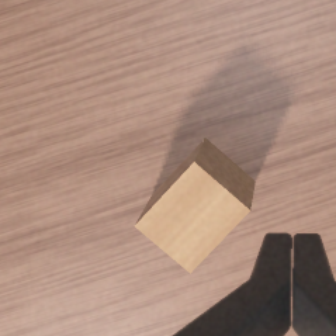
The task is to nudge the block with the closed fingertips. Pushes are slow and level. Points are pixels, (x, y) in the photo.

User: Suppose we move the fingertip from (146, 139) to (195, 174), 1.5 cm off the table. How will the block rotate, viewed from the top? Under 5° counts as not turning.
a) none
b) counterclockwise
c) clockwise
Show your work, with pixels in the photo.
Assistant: In the photo, it goes mostly right.
The center of mass is at (198, 202).
The push's line passes above the center of mass.
Pushing right, above the center of mass, turns it clockwise.
Answer: c
